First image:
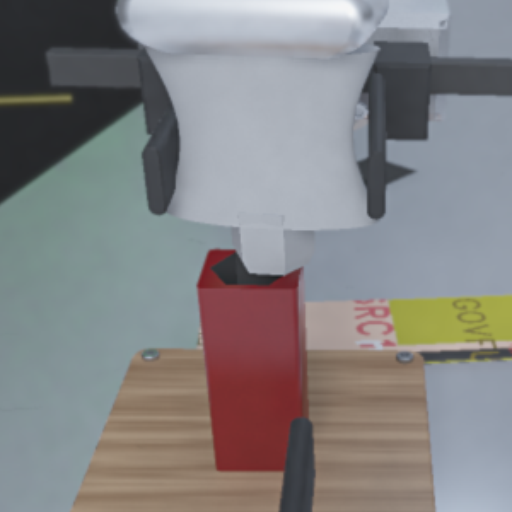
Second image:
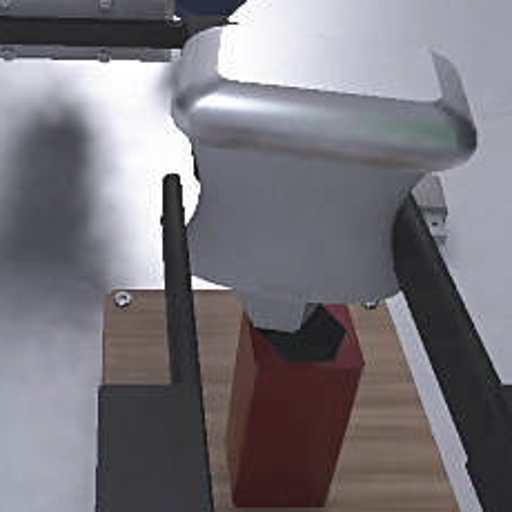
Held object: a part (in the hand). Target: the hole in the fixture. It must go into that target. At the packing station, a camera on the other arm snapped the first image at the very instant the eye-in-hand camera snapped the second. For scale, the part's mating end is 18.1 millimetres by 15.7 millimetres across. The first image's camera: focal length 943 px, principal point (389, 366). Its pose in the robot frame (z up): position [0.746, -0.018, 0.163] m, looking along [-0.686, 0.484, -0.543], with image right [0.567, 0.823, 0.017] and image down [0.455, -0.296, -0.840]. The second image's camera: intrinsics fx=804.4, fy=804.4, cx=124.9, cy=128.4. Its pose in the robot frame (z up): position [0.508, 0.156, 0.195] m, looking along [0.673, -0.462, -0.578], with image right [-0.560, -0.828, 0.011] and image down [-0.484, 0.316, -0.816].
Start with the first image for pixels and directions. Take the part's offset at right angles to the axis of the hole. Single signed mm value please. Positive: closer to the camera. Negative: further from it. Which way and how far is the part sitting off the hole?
4.1
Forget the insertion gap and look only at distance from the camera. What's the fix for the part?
Move it away from the camera.
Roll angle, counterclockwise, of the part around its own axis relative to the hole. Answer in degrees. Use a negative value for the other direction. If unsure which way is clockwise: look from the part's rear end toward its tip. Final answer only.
-9
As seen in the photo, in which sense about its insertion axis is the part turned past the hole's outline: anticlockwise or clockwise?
clockwise
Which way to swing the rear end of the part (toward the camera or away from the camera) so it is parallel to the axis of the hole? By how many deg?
2° toward
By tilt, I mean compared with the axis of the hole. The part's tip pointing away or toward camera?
toward
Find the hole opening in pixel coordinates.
(251, 268)
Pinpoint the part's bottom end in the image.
(274, 261)
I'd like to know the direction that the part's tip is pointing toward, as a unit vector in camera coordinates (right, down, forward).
[0.00, 0.86, 0.52]
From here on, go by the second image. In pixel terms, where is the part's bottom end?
(274, 304)
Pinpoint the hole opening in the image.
(302, 329)
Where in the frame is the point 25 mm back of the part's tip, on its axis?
(293, 215)
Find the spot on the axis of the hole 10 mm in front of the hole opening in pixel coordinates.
(309, 295)
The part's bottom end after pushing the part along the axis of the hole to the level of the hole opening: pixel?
(272, 316)
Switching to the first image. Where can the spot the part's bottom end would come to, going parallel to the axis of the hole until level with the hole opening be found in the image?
(275, 275)
